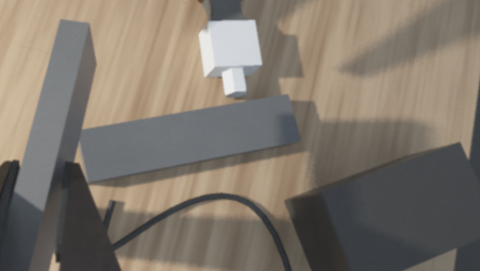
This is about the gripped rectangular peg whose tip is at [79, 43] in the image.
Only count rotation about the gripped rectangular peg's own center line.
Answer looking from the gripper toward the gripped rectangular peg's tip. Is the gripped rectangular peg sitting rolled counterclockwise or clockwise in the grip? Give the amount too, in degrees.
Counterclockwise, 6 degrees
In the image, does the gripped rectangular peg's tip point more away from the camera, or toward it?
Away
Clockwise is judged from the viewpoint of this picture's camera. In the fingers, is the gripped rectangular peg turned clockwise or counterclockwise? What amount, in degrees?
Counterclockwise, 6 degrees
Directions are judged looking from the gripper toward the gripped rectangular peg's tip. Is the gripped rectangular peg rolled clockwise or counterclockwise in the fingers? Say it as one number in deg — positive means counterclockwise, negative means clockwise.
+6
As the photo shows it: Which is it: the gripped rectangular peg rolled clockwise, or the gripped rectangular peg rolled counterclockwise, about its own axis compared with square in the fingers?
Counterclockwise
